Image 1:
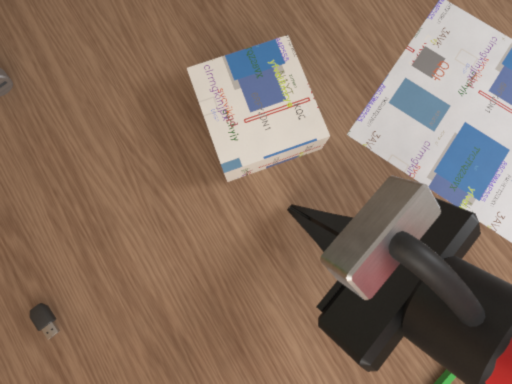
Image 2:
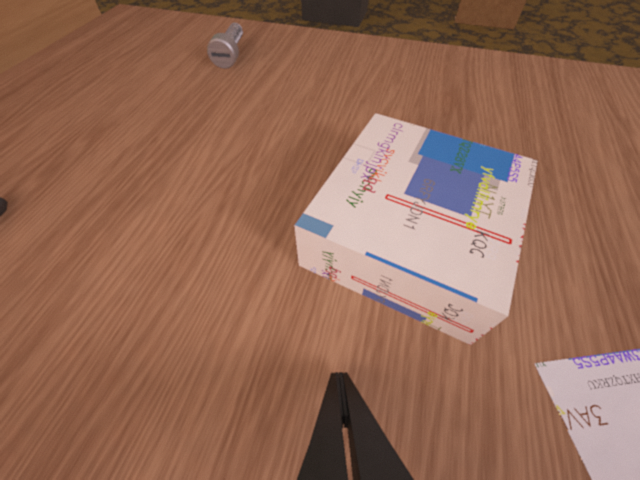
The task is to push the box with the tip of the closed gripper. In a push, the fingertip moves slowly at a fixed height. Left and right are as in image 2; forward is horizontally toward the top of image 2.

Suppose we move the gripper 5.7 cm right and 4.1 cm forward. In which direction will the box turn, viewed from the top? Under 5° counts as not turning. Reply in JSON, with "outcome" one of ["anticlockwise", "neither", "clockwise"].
{"outcome": "anticlockwise"}

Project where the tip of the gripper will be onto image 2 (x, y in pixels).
(434, 300)

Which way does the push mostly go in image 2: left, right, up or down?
right

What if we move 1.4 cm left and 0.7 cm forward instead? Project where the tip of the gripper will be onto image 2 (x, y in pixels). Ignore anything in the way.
(311, 362)
